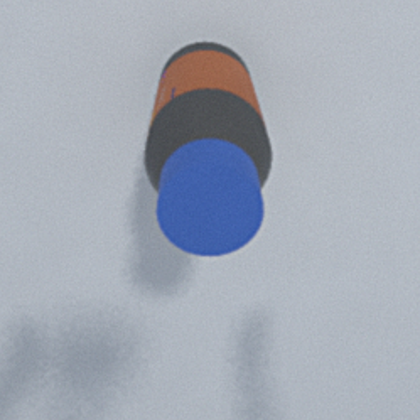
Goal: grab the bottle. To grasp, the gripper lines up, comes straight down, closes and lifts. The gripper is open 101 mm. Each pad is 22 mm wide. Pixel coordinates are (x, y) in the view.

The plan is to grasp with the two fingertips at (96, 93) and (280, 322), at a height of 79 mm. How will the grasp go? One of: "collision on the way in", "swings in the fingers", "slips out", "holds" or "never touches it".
holds
